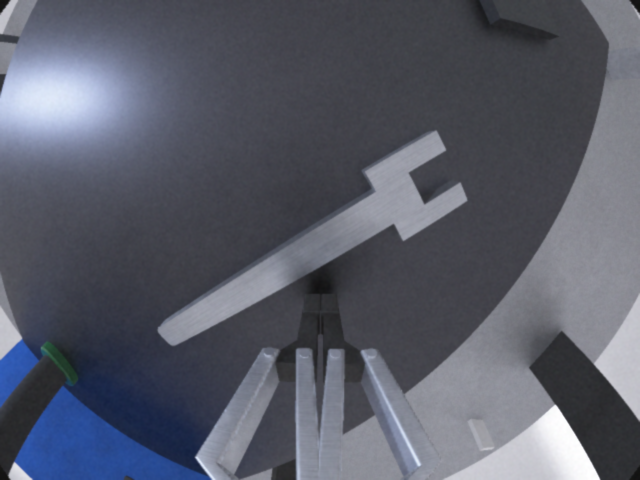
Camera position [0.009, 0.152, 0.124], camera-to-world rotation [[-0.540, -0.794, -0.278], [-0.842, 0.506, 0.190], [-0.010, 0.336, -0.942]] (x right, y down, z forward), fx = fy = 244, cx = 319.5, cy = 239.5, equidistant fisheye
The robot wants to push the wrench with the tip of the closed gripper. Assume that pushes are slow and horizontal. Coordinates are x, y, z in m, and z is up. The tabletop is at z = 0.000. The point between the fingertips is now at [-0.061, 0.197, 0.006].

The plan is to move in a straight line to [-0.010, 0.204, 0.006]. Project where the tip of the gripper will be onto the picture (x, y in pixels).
[257, 242]

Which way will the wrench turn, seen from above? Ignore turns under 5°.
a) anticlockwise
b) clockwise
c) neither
b
